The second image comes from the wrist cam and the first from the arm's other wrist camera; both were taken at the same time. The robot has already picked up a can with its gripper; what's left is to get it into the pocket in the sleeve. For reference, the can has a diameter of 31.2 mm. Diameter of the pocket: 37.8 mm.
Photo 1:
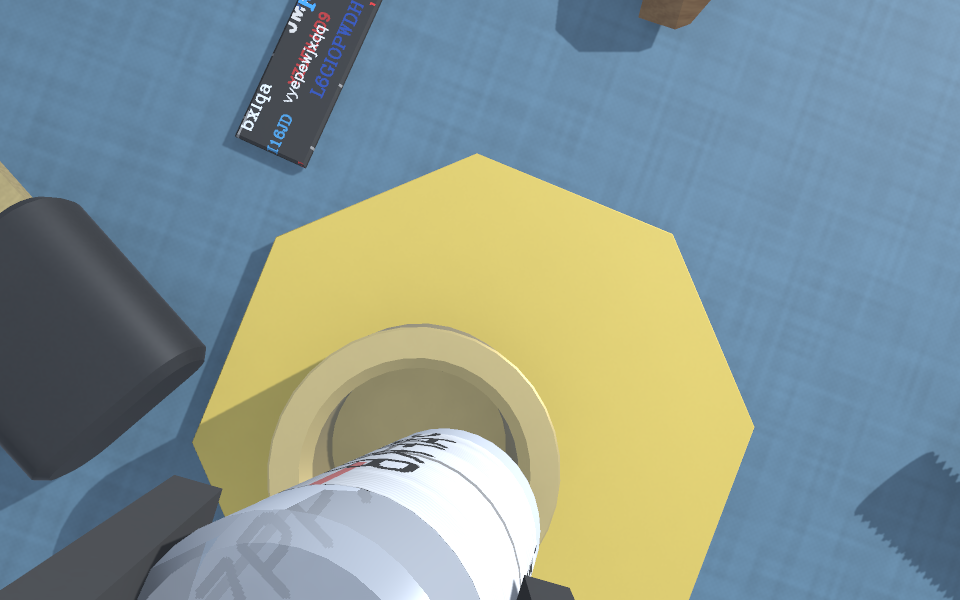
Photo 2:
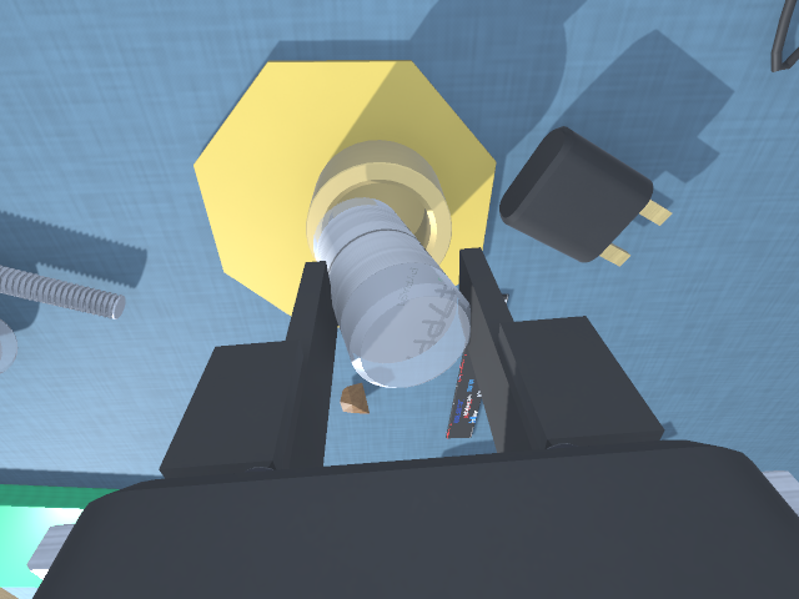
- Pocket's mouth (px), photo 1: x=415, y=473
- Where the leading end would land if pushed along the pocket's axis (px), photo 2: x=358, y=228
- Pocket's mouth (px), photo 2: x=379, y=235
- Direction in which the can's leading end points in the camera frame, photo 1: [0.20, 0.08, 0.98]
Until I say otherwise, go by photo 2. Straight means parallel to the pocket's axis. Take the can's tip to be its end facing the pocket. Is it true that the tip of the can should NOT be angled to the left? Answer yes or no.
yes
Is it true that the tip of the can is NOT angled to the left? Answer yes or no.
no
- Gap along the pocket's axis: 8.7 mm
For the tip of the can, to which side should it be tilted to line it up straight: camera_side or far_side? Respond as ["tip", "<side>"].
["tip", "camera_side"]
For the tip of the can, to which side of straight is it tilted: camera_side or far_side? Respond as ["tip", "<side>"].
["tip", "far_side"]
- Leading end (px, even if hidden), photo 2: x=358, y=239
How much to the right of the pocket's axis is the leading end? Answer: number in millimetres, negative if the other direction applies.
-7.5
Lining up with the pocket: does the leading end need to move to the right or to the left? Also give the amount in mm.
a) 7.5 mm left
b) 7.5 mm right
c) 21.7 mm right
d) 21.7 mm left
b
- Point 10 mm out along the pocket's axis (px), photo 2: x=379, y=249
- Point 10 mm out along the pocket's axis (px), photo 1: x=413, y=490
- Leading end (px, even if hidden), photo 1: x=448, y=521
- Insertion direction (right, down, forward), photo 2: [-0.04, -0.60, 0.80]
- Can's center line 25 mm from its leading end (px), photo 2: x=378, y=276
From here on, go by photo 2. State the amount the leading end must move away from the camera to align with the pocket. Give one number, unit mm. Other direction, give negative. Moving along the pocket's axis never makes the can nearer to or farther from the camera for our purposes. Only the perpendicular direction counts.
2.9
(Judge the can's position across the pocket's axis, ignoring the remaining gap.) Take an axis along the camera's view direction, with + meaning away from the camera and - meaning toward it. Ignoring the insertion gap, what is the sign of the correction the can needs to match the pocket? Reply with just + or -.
+
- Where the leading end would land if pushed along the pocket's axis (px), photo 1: x=447, y=504
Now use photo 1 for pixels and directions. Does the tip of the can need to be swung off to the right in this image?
No.
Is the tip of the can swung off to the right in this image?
Yes.
